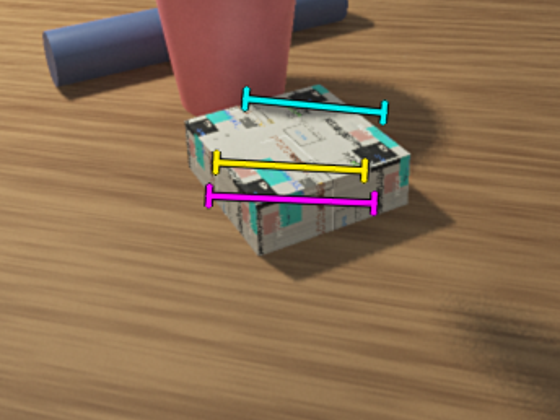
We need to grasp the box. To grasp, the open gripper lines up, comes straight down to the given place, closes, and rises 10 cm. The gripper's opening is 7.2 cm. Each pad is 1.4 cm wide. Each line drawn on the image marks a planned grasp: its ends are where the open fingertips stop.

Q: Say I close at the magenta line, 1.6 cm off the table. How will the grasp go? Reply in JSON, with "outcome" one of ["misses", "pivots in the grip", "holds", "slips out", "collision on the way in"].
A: {"outcome": "slips out"}
